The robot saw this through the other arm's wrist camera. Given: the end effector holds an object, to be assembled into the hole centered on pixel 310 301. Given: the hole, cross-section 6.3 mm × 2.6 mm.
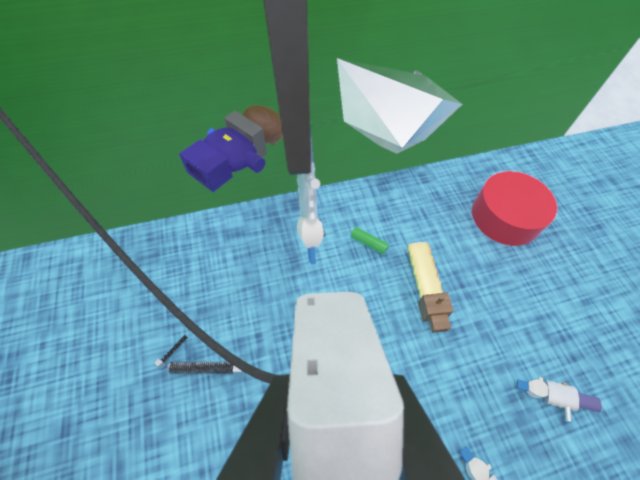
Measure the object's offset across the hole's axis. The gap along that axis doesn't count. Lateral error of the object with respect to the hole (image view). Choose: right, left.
Right

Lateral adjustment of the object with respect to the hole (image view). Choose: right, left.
Left

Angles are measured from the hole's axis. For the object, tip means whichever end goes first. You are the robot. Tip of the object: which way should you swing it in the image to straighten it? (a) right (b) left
b

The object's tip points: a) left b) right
b

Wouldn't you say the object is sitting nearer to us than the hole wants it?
No

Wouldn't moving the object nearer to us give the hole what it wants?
Yes

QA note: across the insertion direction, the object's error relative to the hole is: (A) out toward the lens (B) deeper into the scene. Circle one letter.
B
